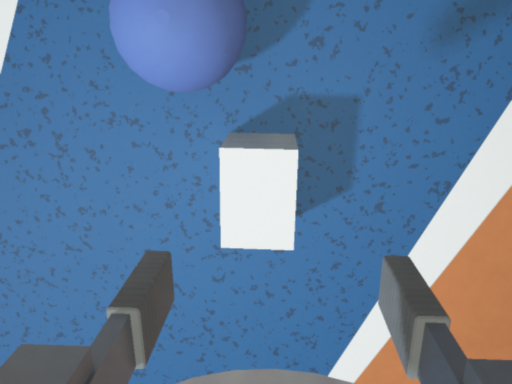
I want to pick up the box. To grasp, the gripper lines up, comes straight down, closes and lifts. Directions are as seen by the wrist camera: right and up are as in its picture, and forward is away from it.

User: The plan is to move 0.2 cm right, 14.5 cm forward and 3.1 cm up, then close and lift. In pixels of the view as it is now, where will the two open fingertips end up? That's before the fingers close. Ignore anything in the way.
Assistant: (219, 189) and (318, 190)

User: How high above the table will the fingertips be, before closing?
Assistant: 0.9 cm

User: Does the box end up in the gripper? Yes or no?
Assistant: Yes
